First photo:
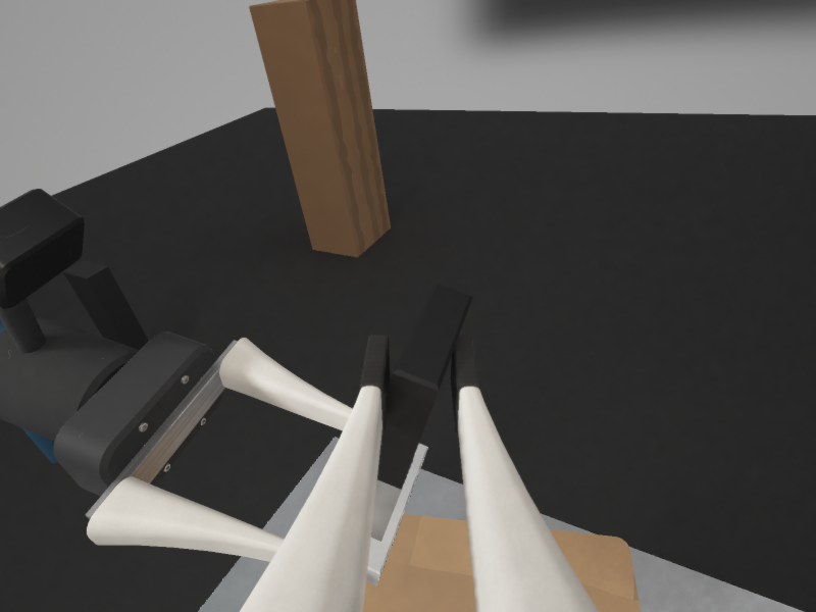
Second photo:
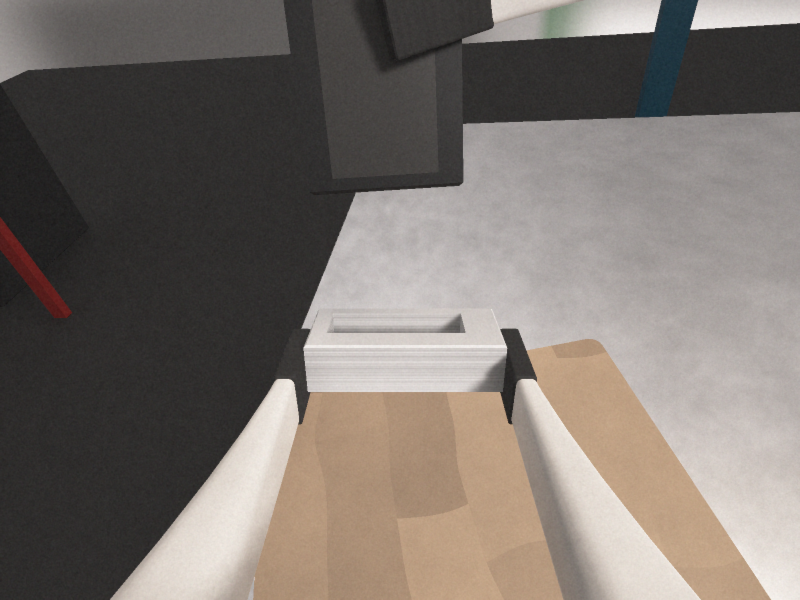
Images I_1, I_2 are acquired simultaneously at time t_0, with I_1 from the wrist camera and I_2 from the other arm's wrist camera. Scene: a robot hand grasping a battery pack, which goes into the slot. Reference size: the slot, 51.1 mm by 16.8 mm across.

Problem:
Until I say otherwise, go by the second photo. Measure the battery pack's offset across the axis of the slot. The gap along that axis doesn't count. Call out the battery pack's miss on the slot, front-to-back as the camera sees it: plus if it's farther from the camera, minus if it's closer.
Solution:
+1.5 mm

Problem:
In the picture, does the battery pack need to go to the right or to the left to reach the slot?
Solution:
It needs to go to the right.

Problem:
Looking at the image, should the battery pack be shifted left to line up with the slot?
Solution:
No

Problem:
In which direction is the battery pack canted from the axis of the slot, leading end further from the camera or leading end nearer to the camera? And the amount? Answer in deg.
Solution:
Nearer, 2°

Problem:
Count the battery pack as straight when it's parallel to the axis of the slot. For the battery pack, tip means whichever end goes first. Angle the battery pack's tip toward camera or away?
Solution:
away

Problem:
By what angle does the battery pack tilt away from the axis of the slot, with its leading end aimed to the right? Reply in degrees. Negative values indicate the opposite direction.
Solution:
3

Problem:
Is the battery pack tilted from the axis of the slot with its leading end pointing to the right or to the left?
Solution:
Right

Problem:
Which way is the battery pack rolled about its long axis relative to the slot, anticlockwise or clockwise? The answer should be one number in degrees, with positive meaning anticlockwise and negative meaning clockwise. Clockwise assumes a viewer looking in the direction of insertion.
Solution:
1

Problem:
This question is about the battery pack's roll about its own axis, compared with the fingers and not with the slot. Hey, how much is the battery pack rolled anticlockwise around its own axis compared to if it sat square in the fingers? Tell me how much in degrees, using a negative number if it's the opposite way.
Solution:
-17
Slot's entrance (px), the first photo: (385, 487)
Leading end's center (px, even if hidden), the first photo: (402, 435)
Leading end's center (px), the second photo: (386, 187)
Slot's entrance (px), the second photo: (396, 322)
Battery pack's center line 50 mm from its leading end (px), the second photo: (374, 19)
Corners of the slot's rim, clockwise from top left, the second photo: (332, 313), (460, 313), (465, 332), (326, 332)
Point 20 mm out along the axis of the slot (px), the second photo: (396, 273)
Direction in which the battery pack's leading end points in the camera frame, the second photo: [0.06, 0.92, 0.39]
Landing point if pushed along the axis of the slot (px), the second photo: (389, 321)
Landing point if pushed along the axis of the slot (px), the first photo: (389, 484)

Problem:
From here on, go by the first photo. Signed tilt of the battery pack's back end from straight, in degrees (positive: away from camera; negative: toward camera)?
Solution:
+3°

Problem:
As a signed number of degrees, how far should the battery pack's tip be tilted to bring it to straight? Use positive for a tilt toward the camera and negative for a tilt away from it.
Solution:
-3°
